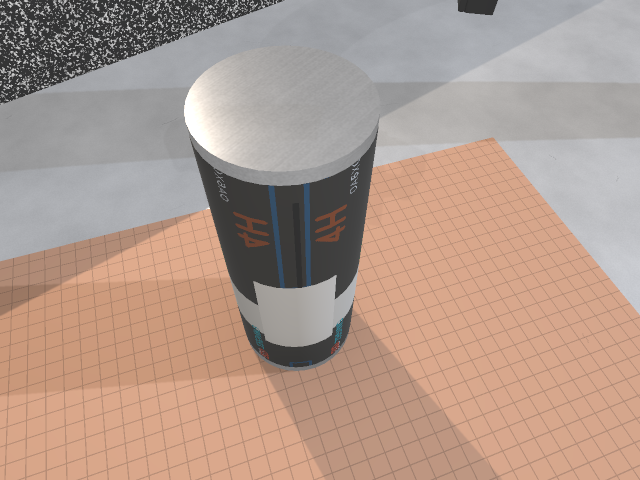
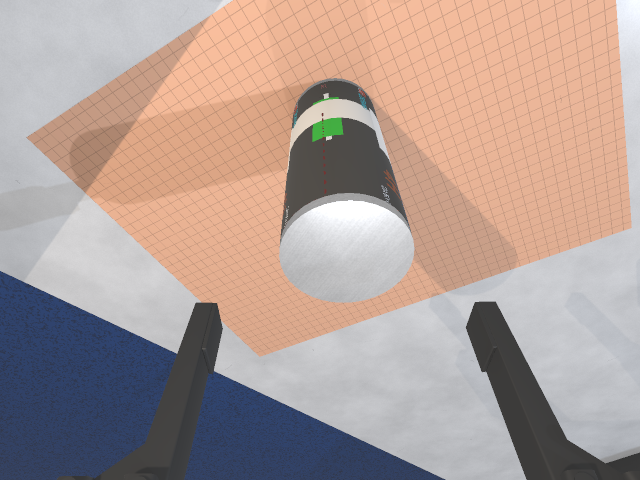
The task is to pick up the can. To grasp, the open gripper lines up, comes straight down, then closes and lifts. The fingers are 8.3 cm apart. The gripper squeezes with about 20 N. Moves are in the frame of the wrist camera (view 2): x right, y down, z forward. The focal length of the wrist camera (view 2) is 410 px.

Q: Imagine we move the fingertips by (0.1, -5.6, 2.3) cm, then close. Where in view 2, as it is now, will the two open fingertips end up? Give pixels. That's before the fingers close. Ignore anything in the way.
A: (236, 160) and (449, 160)

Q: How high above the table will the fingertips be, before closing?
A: 11.2 cm

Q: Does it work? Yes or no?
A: No

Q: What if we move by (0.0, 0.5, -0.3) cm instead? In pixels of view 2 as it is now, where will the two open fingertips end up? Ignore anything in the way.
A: (217, 332) and (473, 331)

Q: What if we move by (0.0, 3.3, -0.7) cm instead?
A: (214, 424) and (478, 422)

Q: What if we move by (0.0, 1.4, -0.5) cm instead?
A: (215, 362) and (474, 361)

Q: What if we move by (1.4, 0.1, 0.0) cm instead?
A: (262, 317) and (512, 316)

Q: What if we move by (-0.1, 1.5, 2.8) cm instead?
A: (235, 340) and (442, 339)

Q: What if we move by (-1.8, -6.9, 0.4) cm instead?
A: (171, 110) and (414, 110)
